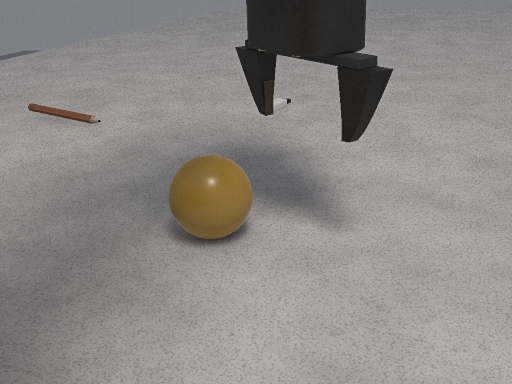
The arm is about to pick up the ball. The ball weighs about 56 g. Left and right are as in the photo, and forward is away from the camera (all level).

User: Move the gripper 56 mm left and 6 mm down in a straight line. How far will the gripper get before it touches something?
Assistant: All the way
